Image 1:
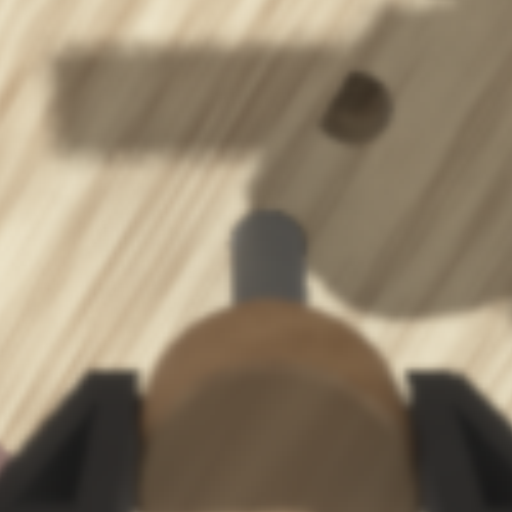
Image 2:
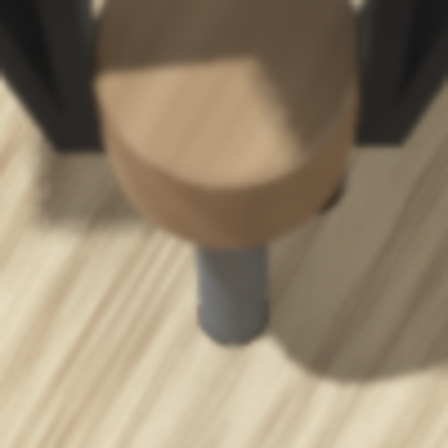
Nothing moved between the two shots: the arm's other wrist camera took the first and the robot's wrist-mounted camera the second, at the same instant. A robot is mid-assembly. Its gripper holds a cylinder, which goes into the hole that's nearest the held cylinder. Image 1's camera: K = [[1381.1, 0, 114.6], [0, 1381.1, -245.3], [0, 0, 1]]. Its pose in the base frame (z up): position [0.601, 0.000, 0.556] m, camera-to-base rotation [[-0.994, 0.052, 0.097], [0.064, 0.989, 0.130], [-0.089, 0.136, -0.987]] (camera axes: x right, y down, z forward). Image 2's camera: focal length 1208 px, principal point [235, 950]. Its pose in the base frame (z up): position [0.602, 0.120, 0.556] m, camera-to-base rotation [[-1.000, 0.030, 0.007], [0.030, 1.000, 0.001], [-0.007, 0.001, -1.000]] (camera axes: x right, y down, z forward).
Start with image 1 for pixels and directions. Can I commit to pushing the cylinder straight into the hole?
Yes. It's lined up and straight, so push it straight in.
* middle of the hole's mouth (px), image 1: [268, 245]
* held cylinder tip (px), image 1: [267, 244]
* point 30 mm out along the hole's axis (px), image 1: [277, 464]
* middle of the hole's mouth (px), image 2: [233, 311]
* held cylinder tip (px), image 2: [232, 309]
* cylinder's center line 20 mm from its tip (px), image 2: [230, 174]
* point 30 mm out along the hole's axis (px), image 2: [229, 87]
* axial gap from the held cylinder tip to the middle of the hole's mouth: 0.2 mm
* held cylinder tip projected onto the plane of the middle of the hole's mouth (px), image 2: [232, 310]
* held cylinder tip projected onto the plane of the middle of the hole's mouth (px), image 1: [267, 243]
